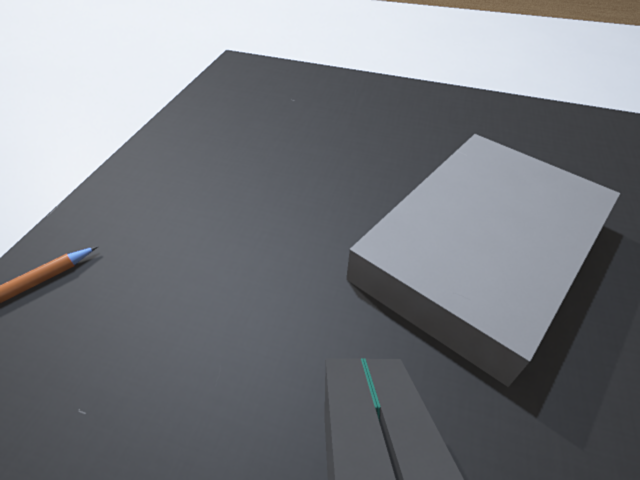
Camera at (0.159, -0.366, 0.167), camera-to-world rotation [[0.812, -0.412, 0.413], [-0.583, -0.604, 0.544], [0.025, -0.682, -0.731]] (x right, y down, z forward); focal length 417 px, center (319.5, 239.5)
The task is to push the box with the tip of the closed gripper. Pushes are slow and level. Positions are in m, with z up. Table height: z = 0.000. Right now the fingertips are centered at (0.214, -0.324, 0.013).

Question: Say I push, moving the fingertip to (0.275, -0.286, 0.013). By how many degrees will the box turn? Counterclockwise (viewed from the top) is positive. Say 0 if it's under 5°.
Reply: -11
